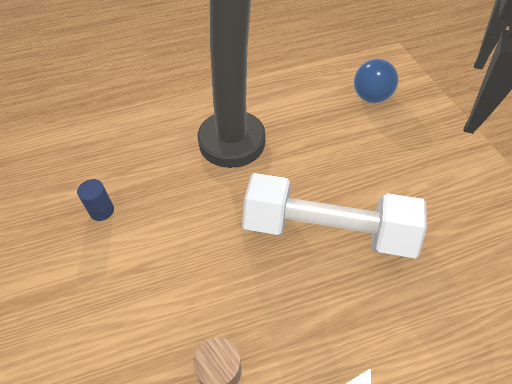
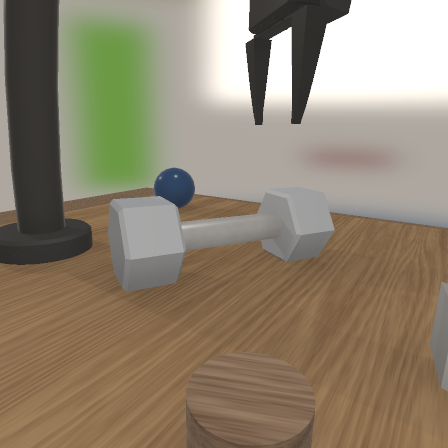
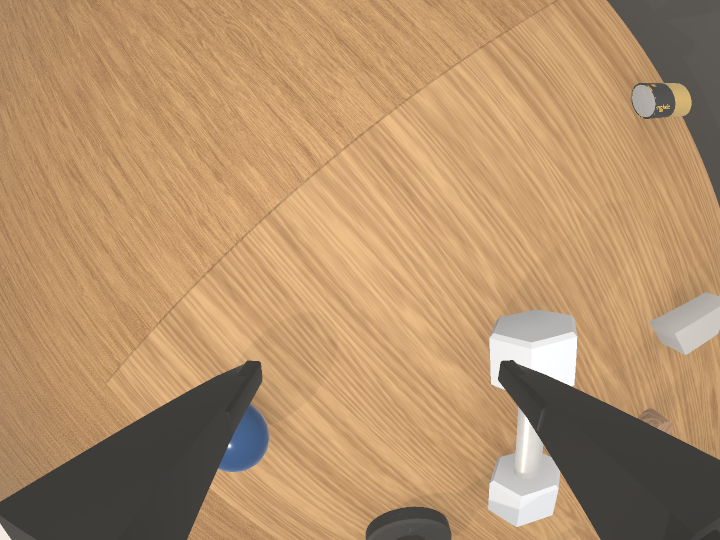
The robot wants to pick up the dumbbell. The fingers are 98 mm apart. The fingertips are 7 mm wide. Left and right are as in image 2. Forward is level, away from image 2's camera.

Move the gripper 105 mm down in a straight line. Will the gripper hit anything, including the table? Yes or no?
No
